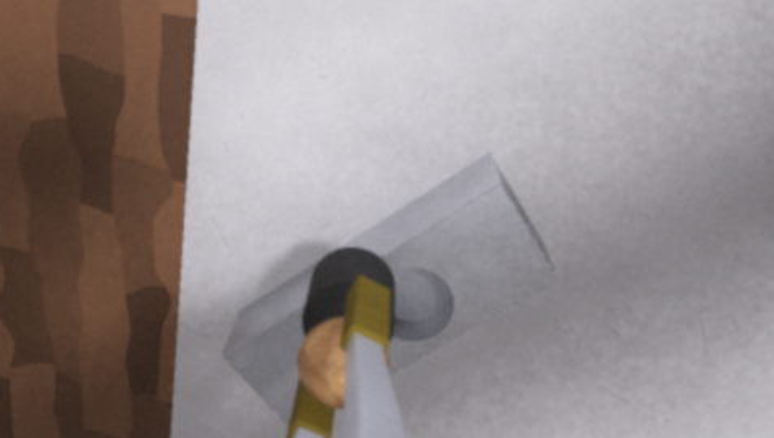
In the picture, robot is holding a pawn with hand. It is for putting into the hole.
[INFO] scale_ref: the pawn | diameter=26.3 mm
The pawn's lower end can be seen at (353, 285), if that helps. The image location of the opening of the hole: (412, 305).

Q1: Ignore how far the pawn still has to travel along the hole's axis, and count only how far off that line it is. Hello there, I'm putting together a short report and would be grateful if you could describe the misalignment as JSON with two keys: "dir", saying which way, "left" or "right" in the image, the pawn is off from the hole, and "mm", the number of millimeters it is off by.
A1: {"dir": "left", "mm": 19.4}
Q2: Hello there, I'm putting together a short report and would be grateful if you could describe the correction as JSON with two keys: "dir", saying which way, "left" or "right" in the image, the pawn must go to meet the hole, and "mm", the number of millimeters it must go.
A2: {"dir": "right", "mm": 19.4}
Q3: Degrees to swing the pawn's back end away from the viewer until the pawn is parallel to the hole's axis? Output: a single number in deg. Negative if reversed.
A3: 0.7
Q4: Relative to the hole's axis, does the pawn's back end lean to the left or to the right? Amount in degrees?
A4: 0.1 degrees right
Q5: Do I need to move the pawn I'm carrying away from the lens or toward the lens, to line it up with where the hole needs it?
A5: I need to move it away from the lens.
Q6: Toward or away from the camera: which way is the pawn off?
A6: Toward the camera
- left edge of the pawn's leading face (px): (312, 283)
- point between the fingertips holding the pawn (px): (343, 337)
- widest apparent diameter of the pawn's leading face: 81 px
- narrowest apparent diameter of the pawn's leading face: 73 px
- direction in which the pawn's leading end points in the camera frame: [-0.02, -0.53, 0.85]
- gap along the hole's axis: 5.7 mm
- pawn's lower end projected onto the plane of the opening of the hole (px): (354, 277)
